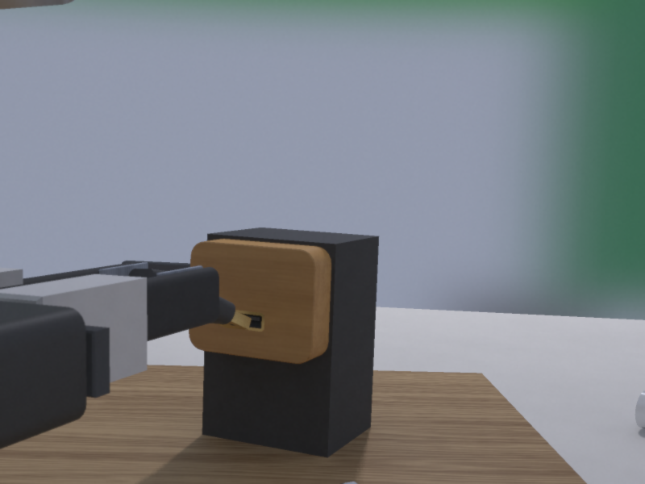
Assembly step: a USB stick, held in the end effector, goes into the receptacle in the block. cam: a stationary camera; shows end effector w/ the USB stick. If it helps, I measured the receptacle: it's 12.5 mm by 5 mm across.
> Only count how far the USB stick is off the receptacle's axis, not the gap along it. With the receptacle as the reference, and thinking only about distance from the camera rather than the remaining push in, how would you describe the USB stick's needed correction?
Further from the camera
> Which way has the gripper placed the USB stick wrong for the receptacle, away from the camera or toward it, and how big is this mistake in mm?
Toward the camera, 1.2 mm.
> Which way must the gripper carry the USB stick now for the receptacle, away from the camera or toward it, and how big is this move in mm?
Away from the camera, 1.2 mm.
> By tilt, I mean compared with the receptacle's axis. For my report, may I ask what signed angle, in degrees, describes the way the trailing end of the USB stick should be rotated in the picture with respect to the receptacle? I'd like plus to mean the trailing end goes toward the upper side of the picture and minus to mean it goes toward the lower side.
-29°
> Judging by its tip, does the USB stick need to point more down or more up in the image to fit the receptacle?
up
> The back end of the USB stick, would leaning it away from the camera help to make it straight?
No
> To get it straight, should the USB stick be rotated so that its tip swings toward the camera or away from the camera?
Away from the camera
